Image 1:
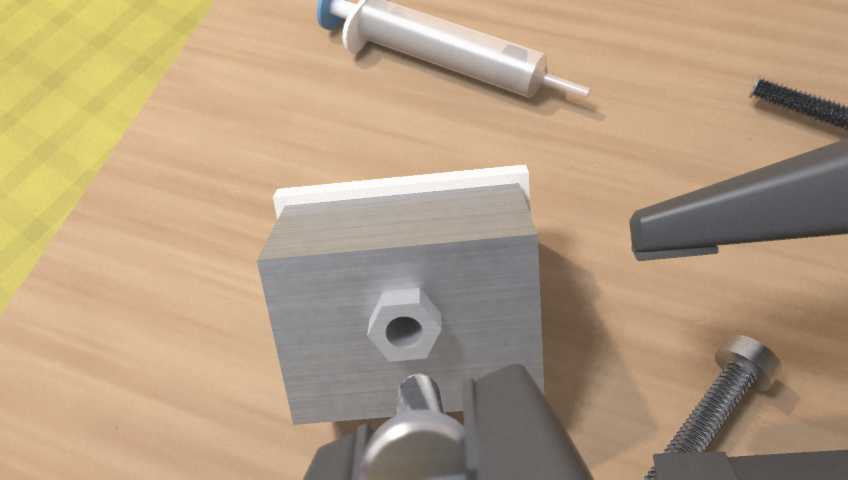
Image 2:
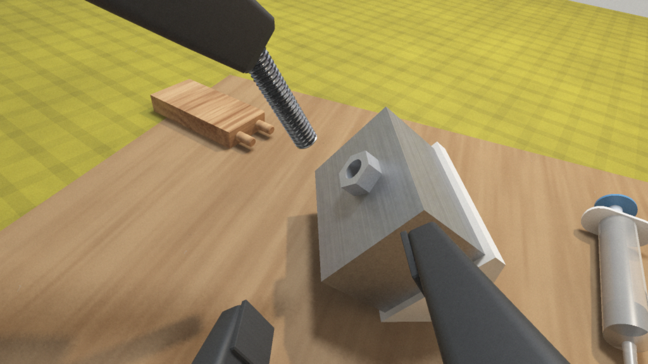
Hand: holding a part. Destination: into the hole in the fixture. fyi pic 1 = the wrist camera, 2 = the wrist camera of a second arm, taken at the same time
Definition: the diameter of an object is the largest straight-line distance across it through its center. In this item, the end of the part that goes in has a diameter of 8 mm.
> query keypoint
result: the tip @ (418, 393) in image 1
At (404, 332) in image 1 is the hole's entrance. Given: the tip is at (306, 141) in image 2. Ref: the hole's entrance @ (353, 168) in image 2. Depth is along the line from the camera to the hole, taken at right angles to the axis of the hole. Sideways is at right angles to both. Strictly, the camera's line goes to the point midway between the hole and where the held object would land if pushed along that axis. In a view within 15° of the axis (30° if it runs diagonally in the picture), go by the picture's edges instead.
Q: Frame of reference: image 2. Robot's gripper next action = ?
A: Swing the part's tail end 19.3° toward the bottom of the picture and 14.1° away from the viewer, pivoting on its tip. Move the part 0.15 cm toward the top of the picture and 0.30 cm away from the viewer. Then push it straight in.
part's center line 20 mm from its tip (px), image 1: (419, 421)
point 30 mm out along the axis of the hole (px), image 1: (399, 421)
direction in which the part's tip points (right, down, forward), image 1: [-0.02, 0.00, 1.00]
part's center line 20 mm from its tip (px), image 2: (277, 93)
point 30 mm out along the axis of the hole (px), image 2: (289, 123)
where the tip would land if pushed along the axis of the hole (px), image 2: (354, 174)
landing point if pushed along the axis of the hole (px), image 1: (419, 331)

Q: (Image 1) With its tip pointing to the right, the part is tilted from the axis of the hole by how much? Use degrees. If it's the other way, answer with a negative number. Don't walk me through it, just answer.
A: -0.2

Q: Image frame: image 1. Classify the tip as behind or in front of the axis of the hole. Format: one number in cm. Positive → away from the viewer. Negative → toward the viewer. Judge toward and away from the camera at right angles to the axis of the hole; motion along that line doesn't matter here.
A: -0.04
